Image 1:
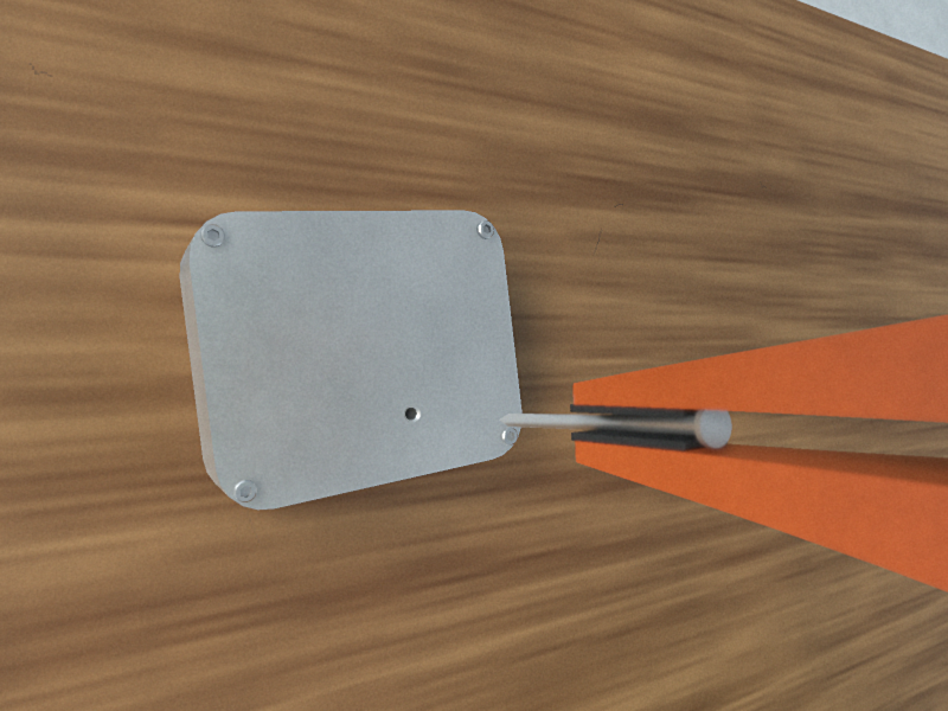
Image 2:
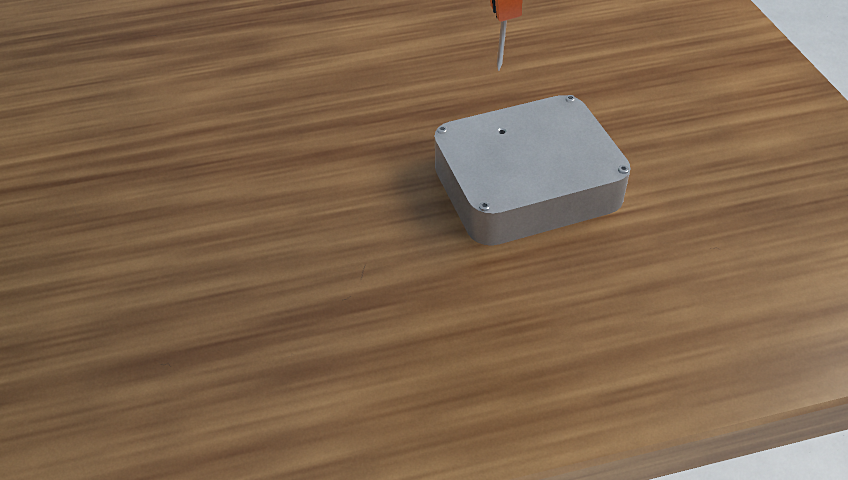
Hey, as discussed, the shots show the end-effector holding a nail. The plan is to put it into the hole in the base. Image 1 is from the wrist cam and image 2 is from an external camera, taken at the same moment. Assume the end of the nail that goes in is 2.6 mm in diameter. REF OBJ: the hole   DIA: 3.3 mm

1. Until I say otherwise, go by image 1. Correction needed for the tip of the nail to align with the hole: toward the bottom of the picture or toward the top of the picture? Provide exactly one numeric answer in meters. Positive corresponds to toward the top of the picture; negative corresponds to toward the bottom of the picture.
-0.001

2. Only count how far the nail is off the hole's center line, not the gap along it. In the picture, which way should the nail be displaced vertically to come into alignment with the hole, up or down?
Down

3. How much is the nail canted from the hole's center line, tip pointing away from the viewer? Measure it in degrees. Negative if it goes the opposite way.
2

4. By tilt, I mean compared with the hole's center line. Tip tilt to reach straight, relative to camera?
2° toward the camera.

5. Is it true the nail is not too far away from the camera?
No

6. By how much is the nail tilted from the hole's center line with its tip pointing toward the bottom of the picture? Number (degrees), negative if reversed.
2

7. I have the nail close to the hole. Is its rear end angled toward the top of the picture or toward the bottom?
Top
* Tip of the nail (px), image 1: [500, 419]
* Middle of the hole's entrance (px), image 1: [412, 413]
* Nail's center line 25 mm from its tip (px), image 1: [571, 421]
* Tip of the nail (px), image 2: [498, 70]
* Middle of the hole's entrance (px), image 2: [501, 131]
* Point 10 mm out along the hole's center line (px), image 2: [502, 115]
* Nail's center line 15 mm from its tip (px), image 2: [501, 43]
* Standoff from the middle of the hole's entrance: 0.038 m
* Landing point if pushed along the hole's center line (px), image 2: [495, 132]
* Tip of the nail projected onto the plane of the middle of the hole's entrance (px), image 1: [424, 412]

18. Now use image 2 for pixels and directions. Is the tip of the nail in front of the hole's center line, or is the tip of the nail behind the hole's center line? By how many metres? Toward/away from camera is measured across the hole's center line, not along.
In front, 0.001 m

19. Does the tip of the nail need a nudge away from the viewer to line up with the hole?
Yes
